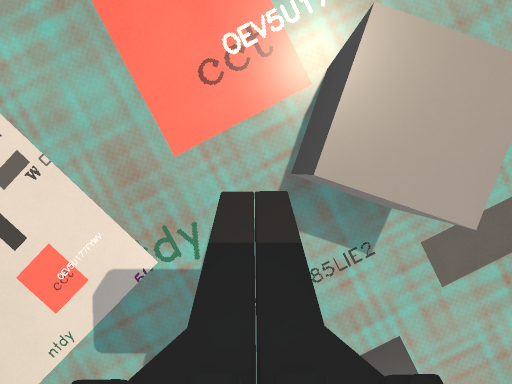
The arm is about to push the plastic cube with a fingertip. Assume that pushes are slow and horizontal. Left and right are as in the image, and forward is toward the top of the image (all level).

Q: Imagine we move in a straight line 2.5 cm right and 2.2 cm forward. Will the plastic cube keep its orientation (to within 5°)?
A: No.

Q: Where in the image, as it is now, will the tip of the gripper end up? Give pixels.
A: (345, 146)
